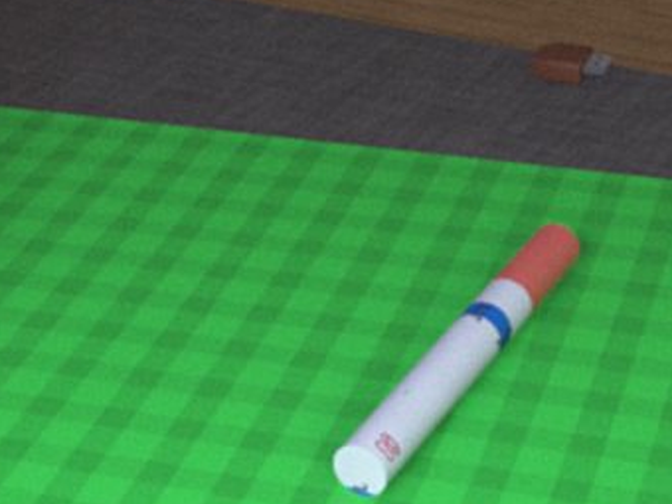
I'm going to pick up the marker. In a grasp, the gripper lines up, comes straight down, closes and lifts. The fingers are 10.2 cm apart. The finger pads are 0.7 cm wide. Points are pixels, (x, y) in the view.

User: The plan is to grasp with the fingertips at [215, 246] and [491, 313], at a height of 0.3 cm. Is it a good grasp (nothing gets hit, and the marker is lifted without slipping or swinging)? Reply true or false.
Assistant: false
